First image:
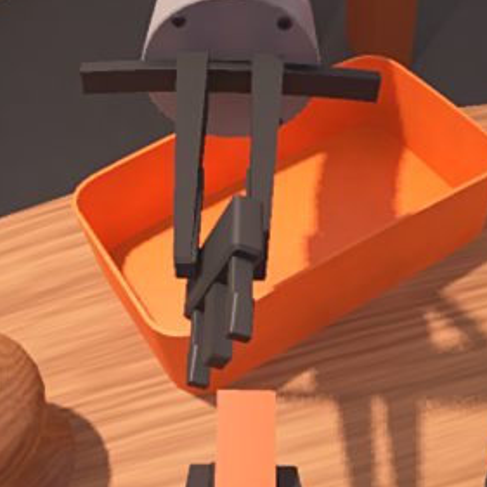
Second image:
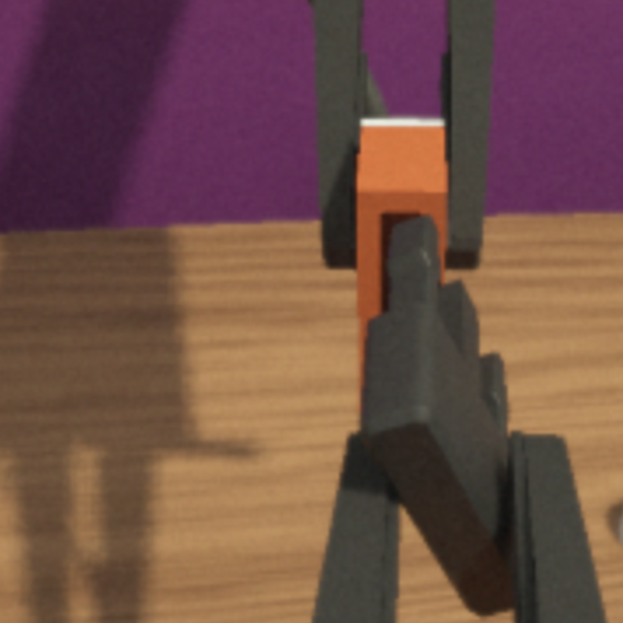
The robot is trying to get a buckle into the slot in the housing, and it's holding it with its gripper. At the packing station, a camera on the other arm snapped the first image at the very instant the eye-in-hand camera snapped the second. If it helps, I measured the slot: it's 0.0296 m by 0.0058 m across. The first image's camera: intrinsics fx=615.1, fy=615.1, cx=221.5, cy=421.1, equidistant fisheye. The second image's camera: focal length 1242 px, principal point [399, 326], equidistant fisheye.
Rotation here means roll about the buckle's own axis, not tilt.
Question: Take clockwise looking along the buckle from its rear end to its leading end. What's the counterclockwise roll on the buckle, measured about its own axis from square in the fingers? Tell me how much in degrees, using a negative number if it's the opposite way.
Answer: 23
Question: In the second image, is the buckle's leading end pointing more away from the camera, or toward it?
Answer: away
